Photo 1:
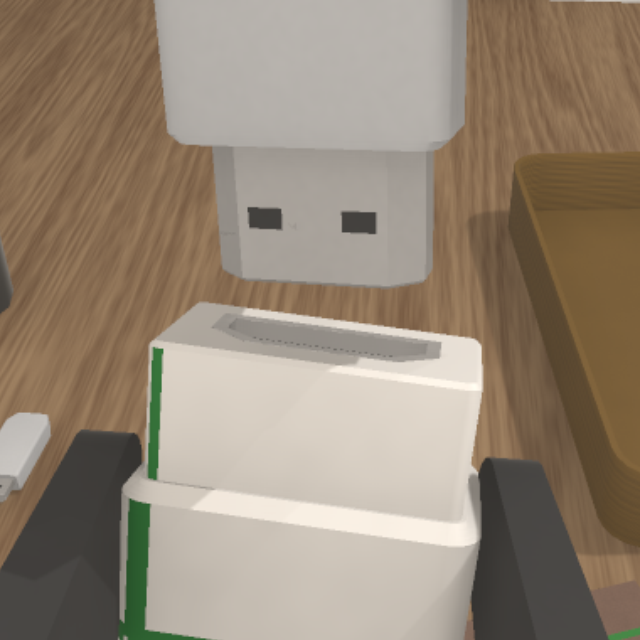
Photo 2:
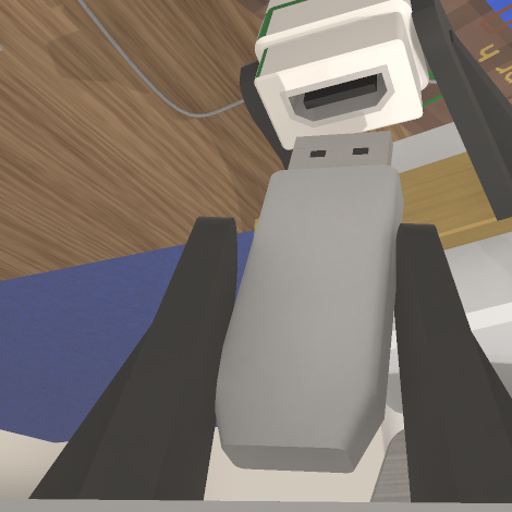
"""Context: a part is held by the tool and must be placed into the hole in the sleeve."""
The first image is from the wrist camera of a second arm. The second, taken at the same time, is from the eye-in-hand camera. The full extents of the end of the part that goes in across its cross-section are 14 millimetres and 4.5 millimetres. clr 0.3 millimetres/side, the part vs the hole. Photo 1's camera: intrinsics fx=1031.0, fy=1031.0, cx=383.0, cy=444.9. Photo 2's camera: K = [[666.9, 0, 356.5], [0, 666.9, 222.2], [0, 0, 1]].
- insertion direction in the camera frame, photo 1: [-0.12, 0.93, 0.35]
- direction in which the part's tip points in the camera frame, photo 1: [0.01, 0.90, 0.44]
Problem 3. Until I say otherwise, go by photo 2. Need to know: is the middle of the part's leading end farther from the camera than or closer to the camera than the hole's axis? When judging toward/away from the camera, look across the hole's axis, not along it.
farther
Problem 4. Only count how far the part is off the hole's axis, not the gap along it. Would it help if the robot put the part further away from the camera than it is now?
No
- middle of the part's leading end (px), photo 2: (345, 144)
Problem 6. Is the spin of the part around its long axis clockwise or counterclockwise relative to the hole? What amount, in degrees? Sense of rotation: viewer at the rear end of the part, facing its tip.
clockwise, 8°
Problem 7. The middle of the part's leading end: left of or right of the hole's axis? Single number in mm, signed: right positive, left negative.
1.5
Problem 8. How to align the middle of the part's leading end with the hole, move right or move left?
left
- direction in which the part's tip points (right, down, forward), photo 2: [0.11, -0.74, 0.66]
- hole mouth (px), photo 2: (339, 99)
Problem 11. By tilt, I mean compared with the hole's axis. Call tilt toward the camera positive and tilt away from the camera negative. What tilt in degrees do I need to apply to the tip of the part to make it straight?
-8°
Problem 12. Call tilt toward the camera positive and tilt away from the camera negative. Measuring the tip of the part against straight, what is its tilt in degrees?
+8°
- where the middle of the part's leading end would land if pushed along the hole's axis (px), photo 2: (347, 124)
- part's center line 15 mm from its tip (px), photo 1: (314, 35)
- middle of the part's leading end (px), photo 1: (323, 275)
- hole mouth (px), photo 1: (327, 339)
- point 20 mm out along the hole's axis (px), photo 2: (331, 179)
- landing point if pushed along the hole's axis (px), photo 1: (315, 355)
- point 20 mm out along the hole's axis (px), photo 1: (356, 46)
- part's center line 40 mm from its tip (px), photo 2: (300, 391)
